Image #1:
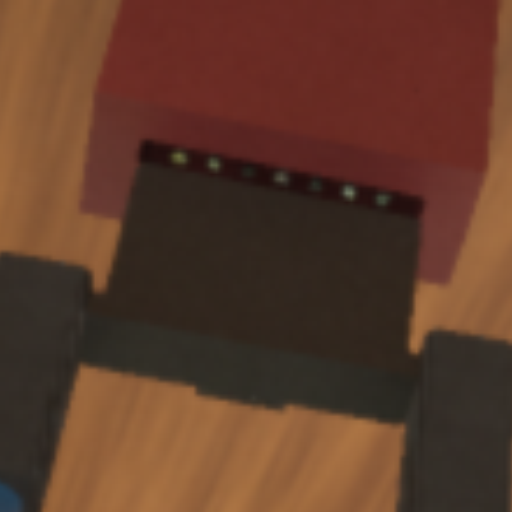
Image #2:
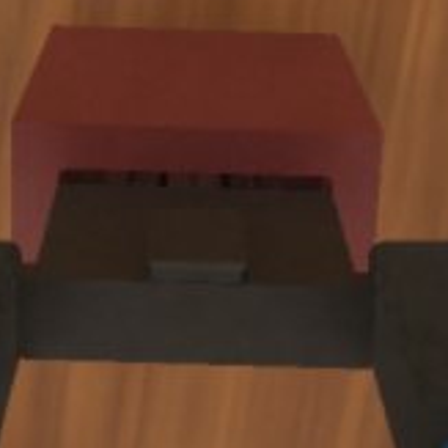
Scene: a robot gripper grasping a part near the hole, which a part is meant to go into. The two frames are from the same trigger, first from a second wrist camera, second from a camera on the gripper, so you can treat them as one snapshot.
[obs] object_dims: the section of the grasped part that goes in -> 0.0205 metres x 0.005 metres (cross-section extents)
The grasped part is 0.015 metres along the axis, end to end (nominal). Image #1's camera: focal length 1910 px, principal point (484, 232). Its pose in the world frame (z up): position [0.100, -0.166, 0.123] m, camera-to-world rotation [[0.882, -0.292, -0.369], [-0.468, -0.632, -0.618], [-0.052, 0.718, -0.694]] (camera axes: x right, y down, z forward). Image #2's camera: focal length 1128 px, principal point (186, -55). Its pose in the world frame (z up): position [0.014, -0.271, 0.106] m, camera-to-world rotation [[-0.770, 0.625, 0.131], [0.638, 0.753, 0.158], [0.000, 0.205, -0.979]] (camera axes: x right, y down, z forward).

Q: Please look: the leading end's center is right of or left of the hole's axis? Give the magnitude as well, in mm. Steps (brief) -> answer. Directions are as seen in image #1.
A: Leading end at (276, 211), hole at (279, 193)
Gap along the axis ≈ 1.9 mm
Pushed straight in, it lands at (280, 192)
Its miss has a component of 0.9 px right
Scale that way ≈ 13.94 px/mm
Offset = 0.9 / 13.94 = 0.1 mm
Final answer: 0.1 mm right
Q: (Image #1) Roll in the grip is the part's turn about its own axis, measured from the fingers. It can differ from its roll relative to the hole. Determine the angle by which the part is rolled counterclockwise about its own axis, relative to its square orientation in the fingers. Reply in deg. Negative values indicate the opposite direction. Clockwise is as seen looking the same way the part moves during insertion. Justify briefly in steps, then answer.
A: Across its leading end, its midline runs from (134, 182) to (416, 240)
Square in the fingers, that would run from (133, 185) to (417, 237)
So it's rolled about 2° clockwise
Final answer: -2
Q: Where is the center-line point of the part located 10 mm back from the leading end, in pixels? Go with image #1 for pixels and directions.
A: (258, 316)
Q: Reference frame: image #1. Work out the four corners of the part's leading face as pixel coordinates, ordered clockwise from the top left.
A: (137, 157), (424, 217), (409, 263), (130, 206)
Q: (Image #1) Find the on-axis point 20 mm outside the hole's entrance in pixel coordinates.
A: (240, 410)
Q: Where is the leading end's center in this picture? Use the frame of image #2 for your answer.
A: (193, 217)
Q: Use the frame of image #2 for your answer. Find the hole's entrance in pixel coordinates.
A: (194, 204)
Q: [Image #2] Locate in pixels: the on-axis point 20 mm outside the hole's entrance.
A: (196, 351)
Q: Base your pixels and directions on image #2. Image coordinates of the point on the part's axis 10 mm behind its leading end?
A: (194, 284)
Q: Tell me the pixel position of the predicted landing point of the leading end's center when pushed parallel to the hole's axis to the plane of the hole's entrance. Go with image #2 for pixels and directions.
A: (193, 206)
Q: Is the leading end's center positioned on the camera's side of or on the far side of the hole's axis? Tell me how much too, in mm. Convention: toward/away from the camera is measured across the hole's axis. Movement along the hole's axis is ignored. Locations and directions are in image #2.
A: 0.1 mm to the far side
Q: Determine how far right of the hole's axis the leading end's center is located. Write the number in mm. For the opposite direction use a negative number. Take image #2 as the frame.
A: -0.1
